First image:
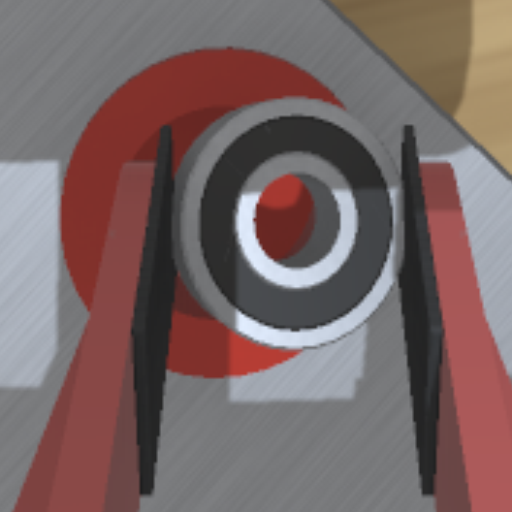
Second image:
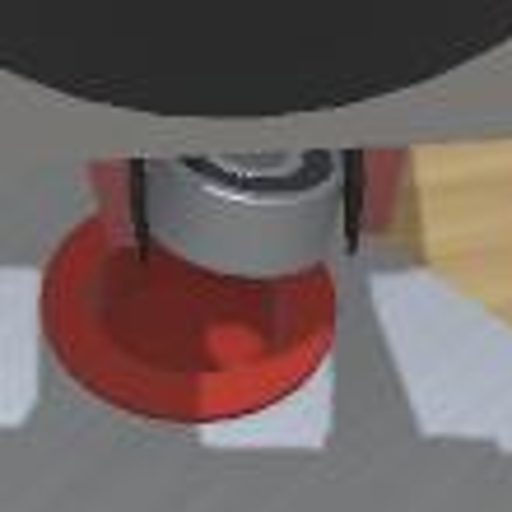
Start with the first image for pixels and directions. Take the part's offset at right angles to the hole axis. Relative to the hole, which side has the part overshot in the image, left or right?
Right
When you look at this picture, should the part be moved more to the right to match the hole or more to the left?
left
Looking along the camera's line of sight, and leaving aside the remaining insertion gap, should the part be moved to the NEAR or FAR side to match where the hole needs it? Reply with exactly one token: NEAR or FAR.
FAR
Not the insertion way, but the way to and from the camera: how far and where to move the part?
2 mm farther from the camera
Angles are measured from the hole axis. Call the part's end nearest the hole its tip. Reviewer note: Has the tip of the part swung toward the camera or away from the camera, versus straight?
The tip has swung 14° away from the camera.
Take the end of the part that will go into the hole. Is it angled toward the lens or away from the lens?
Away from the lens
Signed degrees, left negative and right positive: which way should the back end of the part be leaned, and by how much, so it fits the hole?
-10°
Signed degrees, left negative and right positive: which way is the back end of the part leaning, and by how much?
+10°
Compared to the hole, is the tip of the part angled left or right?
Left.
